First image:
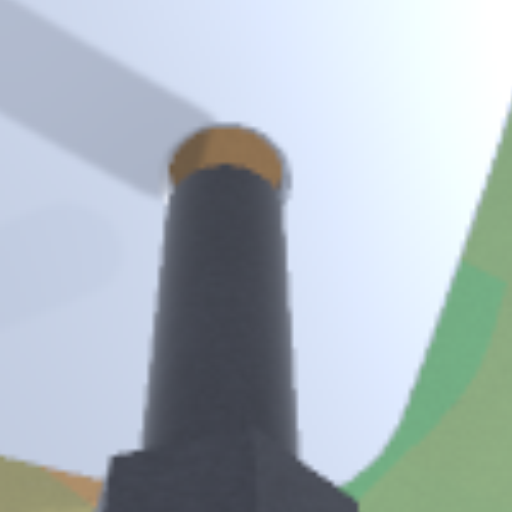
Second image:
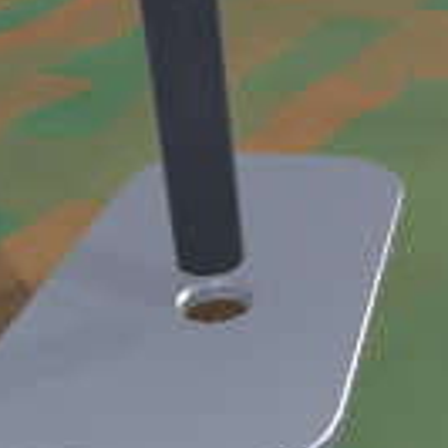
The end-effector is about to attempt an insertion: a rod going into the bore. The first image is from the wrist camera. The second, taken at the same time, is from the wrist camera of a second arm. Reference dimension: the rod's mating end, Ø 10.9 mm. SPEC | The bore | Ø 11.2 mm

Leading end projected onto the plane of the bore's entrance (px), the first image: (225, 180)
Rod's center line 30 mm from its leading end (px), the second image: (187, 74)
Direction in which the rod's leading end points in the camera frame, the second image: [0.07, 0.84, 0.53]
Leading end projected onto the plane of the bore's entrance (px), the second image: (215, 300)
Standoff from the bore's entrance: 7.8 mm
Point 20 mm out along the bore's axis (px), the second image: (201, 188)
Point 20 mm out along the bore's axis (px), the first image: (223, 281)
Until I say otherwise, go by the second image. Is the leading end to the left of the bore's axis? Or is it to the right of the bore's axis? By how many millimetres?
0.0 mm
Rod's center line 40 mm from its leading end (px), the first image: (219, 474)
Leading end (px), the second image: (210, 258)
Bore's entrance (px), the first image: (225, 181)
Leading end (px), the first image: (224, 216)
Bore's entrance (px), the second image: (215, 300)
